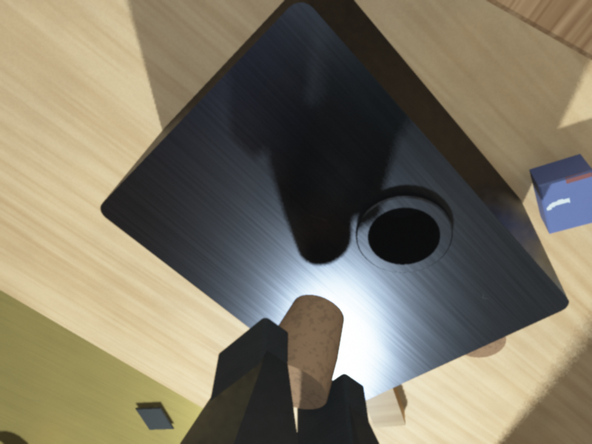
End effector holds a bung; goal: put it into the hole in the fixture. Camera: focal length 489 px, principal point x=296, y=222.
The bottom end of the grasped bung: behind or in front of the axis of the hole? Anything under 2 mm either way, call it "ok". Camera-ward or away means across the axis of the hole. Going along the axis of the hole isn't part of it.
Behind

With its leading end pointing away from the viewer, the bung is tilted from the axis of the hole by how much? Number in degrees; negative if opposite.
-6

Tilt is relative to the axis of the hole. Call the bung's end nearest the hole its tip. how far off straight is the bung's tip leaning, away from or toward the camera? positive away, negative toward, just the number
-6°

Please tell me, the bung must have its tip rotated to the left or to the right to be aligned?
To the left.

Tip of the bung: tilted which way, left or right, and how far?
13° to the right

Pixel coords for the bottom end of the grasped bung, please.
x=318, y=313

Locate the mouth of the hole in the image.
x=403, y=237

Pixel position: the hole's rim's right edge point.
x=440, y=238

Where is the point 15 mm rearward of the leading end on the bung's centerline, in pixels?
x=301, y=357

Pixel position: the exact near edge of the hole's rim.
x=406, y=207

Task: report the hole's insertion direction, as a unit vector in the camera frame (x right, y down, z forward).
[0.12, -0.57, 0.81]

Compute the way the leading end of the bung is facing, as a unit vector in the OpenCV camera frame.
[0.33, -0.63, 0.70]

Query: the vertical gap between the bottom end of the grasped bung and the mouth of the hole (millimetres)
10.4 mm

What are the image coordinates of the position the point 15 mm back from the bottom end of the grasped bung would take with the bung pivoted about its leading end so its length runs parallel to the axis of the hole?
x=313, y=355

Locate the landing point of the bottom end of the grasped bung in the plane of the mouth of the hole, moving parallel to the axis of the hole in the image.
x=321, y=288
